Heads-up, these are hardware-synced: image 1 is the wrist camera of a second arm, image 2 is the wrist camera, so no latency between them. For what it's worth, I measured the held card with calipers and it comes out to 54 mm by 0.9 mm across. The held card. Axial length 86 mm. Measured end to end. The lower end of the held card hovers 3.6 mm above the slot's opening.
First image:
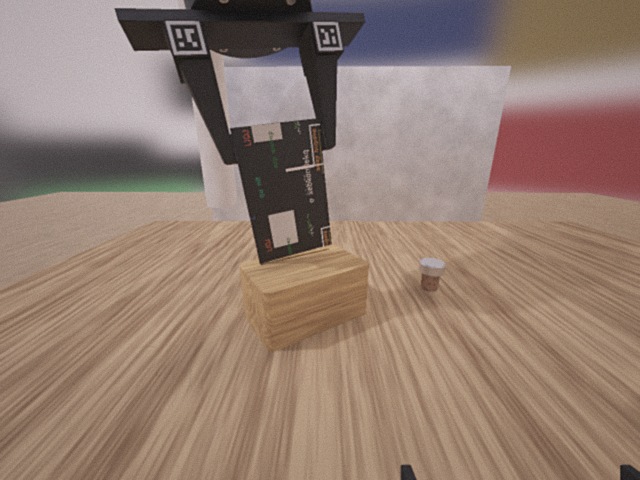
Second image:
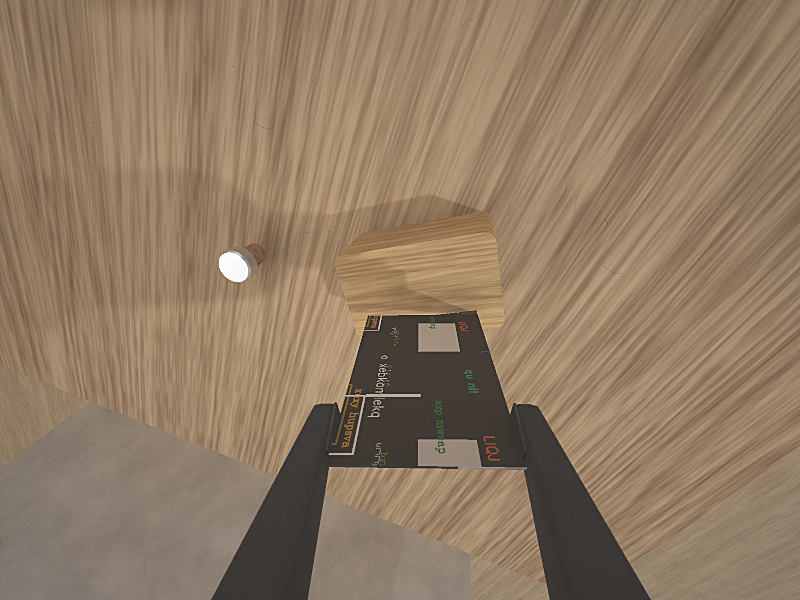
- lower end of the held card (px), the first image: (297, 253)
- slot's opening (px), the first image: (297, 256)
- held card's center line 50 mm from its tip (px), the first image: (286, 183)
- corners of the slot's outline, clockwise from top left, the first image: (259, 263), (328, 248), (330, 249), (261, 265)
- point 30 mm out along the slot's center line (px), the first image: (296, 215)
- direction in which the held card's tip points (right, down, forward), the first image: [0.11, 0.92, 0.38]
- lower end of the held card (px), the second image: (422, 315)
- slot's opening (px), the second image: (420, 319)
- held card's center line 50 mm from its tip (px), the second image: (423, 381)
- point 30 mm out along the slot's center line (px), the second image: (412, 353)
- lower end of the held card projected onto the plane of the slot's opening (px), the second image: (423, 312)
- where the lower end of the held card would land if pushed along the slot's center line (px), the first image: (297, 258)
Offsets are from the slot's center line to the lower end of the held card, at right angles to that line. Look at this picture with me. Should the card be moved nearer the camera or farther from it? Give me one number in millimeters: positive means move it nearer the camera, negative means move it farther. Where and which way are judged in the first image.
-4 mm
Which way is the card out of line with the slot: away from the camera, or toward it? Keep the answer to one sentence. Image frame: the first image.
It is out of line toward the camera.
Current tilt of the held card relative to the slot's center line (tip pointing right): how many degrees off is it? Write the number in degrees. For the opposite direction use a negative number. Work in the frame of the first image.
7
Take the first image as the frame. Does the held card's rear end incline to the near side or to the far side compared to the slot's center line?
near side
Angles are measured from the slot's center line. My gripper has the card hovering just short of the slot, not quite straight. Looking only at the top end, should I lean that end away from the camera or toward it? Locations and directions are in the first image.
Away from the camera.
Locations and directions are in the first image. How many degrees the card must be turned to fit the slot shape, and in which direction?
10° counterclockwise
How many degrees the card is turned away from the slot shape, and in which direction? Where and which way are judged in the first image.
10° clockwise
